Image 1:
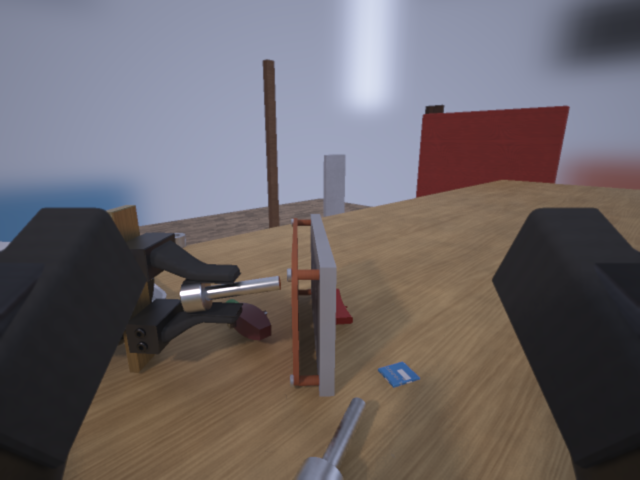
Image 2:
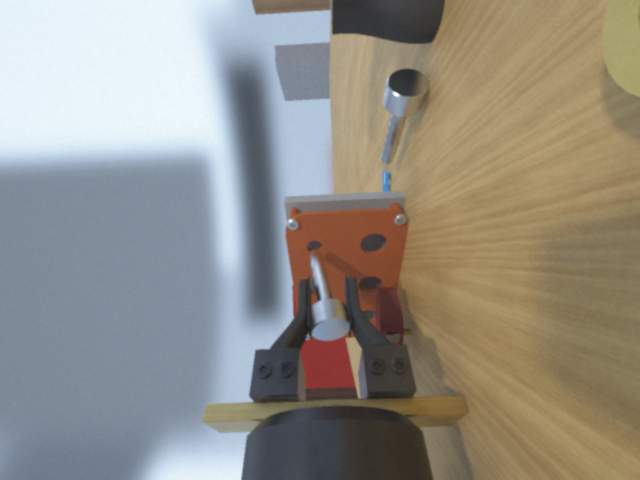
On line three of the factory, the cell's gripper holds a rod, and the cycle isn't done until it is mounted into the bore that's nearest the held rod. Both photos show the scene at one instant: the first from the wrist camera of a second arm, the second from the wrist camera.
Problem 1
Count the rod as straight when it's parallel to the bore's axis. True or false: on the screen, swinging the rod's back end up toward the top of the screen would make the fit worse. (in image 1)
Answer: False

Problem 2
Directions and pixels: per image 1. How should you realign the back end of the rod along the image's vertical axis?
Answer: Tilt it up

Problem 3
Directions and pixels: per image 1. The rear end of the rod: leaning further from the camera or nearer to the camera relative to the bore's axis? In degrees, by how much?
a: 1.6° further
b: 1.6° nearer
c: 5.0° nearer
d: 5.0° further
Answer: d

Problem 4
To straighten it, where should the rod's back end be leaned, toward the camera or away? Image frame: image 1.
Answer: It should be leaned toward the camera.
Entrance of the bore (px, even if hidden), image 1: (292, 281)
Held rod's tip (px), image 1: (279, 282)
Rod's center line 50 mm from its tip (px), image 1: (187, 296)
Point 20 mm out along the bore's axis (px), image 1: (254, 282)
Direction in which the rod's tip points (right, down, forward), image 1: [0.99, -0.15, -0.01]
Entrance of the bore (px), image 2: (314, 246)
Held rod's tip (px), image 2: (315, 254)
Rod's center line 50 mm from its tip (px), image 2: (331, 329)
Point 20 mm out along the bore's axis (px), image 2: (314, 270)
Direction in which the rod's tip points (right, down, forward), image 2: [-0.16, -0.63, 0.76]
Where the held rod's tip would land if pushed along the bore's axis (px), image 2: (315, 246)
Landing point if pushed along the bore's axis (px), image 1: (292, 282)
